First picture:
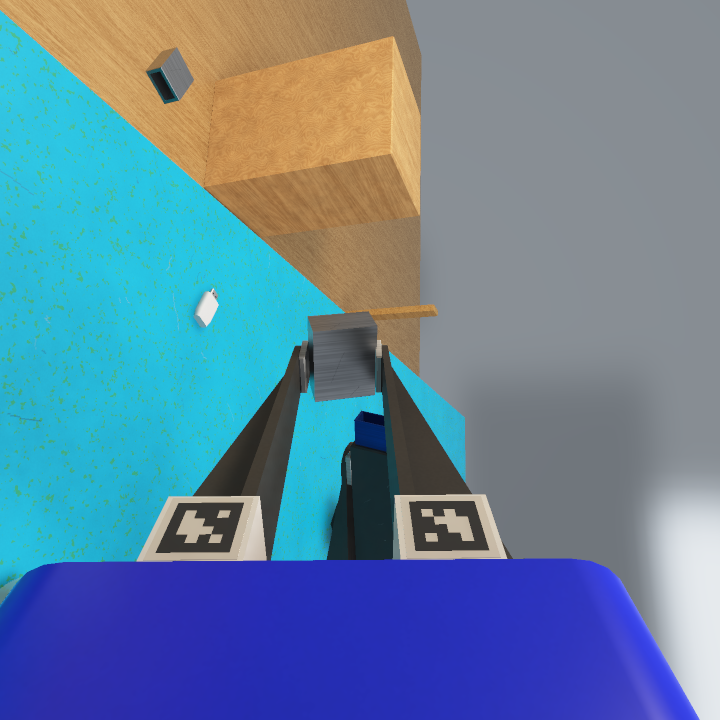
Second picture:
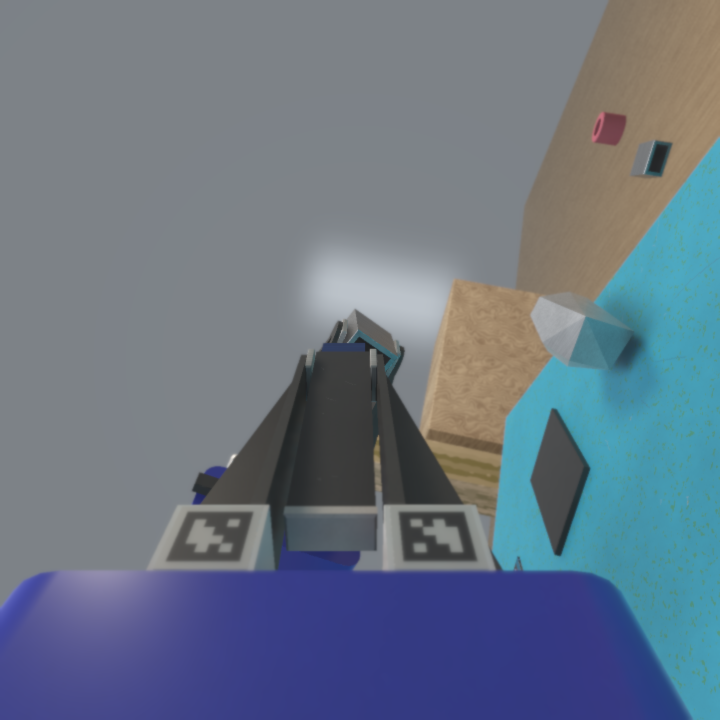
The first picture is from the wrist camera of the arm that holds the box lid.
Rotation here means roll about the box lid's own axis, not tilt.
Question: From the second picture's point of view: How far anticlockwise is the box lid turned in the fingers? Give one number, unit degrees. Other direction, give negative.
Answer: -13
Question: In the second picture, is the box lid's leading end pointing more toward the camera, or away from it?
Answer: toward
